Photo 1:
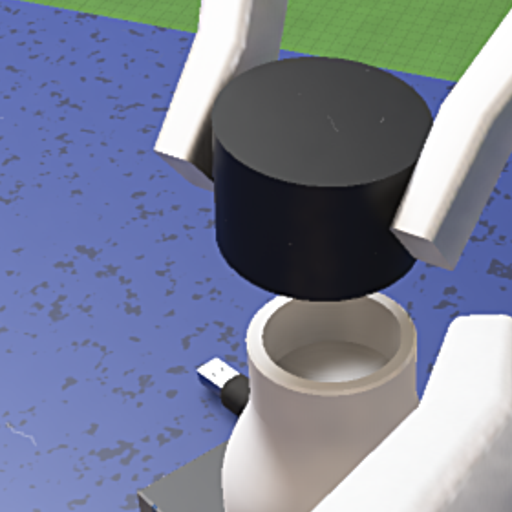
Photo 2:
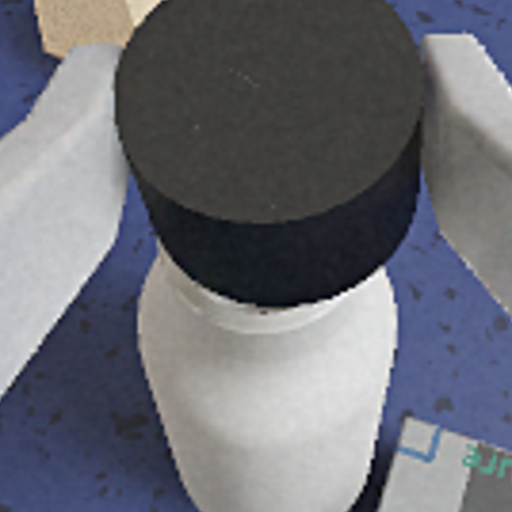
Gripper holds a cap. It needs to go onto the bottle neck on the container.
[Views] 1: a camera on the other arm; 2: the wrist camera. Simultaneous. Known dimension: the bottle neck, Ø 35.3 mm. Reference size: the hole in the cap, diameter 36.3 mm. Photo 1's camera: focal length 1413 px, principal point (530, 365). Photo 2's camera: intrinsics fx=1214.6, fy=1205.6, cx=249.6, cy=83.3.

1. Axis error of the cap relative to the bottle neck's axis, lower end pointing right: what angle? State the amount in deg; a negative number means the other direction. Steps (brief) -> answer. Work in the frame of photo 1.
Lower end at (320, 233)
20 mm back along its center line: (322, 152)
If it were straight, that would be at (317, 148)
The difference has a component of 5.1 px right
At about 5.35 px/mm, that's 5.1 / 5.35 = 1.0 mm
Its tail end leans asin(1.0 / 20) = 3° that way, so its lower end points left
Answer: -3

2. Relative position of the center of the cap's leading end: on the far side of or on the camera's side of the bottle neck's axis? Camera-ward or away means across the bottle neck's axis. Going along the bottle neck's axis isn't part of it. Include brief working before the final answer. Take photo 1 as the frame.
Photo 1: lower end at (320, 233), bottle neck at (332, 334)
Photo 2: lower end at (282, 181), bottle neck at (261, 232)
Let g be the gap along the axis, d the offset away from photo 1's camera, and s the offset to the right in photo 1
s ≈ -1.8 mm
In photo 1 it looks 20.2 mm out along the axis: 0.75 g + 0.66 d = 20.2
In photo 2 it looks 7.4 mm out along the axis: 0.41 g - 0.8 d - 0.44 s = 7.4
Solving: g = 23.6 mm, d = 3.8 mm
Answer: far side

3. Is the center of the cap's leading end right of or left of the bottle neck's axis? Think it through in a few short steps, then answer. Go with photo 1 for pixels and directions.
Lower end at (320, 233), bottle neck at (332, 334)
Gap along the axis ≈ 23.4 mm
Pushed straight on, it lands at (323, 323)
Its miss has a component of 8.9 px left
Scale that way ≈ 4.84 px/mm
Offset = 8.9 / 4.84 = 1.8 mm
Answer: left

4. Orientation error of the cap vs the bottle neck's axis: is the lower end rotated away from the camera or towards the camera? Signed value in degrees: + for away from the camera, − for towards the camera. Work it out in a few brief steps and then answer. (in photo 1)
If it were straight, the cap would be seen about 53° from end-on
It's seen about 50° from end-on
Its tail end leans 53 - 50 = 3° towards the camera, so its lower end points away from the camera
Answer: +3

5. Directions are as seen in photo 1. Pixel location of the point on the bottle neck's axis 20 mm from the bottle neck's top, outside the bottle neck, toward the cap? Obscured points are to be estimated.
(330, 258)

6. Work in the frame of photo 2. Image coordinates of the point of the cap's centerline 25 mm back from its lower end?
(267, 93)

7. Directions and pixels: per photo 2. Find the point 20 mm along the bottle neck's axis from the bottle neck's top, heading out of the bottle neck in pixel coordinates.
(258, 178)

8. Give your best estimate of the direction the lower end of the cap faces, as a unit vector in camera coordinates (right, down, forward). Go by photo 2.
[0.10, 0.53, 0.84]

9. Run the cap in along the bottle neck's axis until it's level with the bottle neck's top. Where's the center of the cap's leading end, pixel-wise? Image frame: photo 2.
(283, 244)

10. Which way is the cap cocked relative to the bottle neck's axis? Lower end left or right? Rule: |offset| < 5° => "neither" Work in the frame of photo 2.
neither

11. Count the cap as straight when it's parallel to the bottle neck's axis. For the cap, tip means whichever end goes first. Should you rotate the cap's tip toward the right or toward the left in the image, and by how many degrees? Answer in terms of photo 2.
Toward the left, 4°
